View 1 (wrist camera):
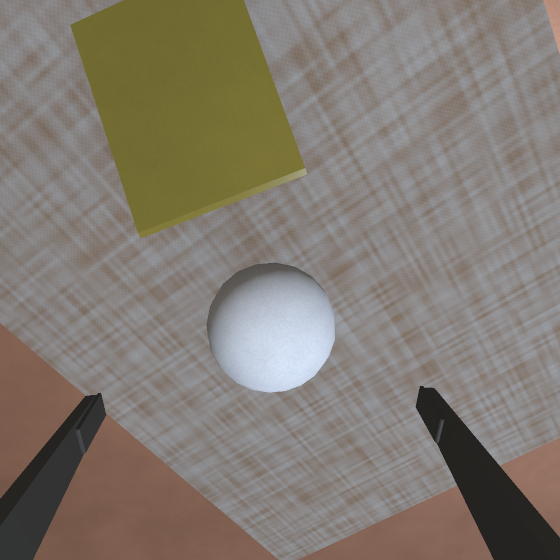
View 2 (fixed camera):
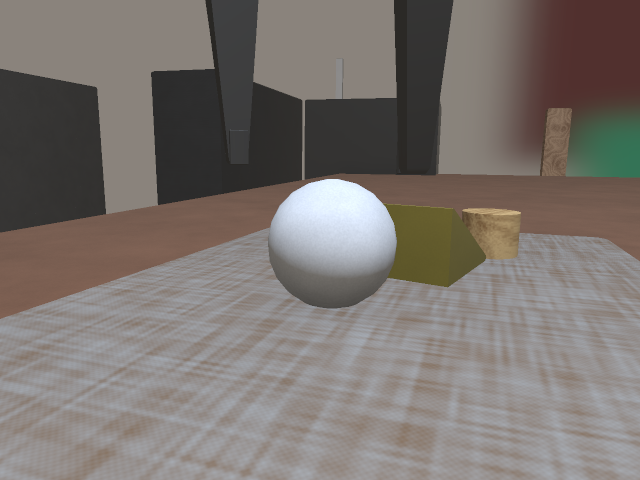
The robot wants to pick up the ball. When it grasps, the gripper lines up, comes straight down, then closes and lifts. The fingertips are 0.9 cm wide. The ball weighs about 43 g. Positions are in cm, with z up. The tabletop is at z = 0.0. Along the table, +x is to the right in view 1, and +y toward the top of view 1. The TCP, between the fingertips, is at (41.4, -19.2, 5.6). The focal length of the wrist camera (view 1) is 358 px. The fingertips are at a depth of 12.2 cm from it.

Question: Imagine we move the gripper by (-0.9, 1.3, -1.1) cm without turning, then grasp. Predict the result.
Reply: It slips out of the fingers as they lift.

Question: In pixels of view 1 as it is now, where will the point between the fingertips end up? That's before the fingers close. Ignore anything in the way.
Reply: (238, 352)

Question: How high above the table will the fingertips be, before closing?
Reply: 4.5 cm
